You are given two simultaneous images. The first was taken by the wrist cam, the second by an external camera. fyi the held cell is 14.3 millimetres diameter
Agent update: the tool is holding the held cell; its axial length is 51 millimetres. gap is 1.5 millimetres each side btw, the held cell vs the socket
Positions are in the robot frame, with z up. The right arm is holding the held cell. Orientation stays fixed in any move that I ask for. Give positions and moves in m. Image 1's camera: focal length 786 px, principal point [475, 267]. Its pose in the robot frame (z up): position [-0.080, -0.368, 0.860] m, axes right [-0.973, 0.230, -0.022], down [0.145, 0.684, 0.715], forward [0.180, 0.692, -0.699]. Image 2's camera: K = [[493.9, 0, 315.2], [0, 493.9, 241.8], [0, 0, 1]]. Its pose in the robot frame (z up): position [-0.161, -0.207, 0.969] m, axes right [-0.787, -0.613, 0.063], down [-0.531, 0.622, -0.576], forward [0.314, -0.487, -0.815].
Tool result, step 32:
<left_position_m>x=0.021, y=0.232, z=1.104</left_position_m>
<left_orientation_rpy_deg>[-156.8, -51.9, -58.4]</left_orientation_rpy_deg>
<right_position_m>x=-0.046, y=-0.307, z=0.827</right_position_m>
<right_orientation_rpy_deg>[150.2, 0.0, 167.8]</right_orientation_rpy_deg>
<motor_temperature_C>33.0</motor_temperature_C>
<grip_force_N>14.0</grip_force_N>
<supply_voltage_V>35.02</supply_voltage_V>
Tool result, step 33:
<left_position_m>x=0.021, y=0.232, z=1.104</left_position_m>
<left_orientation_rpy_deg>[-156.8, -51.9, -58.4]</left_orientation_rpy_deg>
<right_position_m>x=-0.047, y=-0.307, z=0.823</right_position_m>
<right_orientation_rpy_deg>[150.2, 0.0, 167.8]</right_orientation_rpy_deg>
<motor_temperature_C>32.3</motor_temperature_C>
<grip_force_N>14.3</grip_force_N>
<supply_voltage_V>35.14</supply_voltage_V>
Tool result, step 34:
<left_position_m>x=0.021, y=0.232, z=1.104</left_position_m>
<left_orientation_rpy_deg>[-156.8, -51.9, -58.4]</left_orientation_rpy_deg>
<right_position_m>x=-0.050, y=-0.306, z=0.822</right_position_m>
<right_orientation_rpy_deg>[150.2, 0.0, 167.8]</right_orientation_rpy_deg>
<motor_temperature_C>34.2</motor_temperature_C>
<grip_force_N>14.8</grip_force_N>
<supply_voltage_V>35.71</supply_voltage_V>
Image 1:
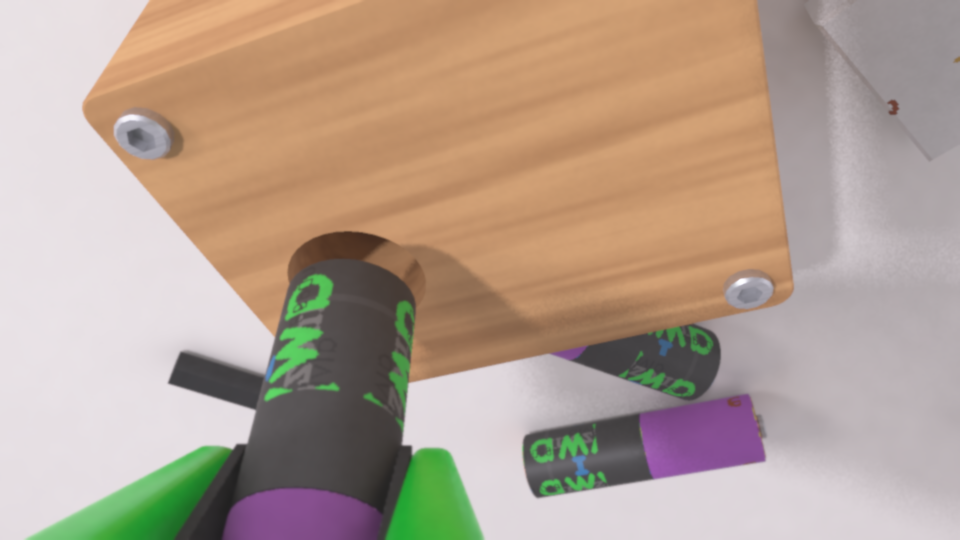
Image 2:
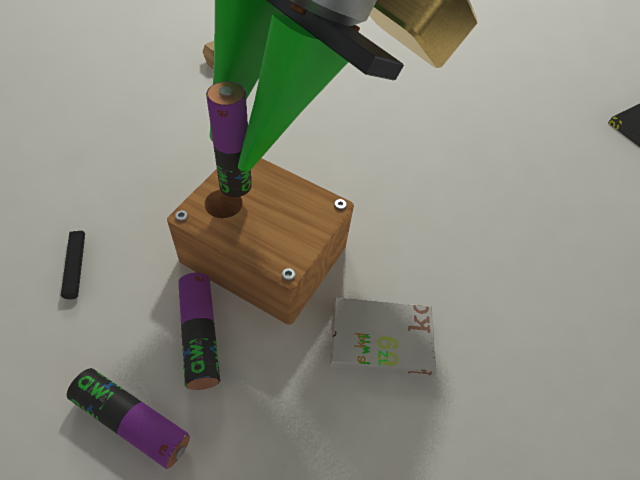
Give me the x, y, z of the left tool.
x=0.021, y=0.232, z=1.104
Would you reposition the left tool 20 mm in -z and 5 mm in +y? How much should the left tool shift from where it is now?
x=0.000, y=0.005, z=-0.020
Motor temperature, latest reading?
34.2 C
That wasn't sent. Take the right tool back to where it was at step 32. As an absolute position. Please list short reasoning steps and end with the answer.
Now at x=-0.050, y=-0.306, z=0.822
Move by x=0.004, y=-0.001, z=0.005
x: -0.050 + 0.004 = -0.046
y: -0.306 - 0.001 = -0.307
z: 0.822 + 0.005 = 0.827
So: x=-0.046, y=-0.307, z=0.827
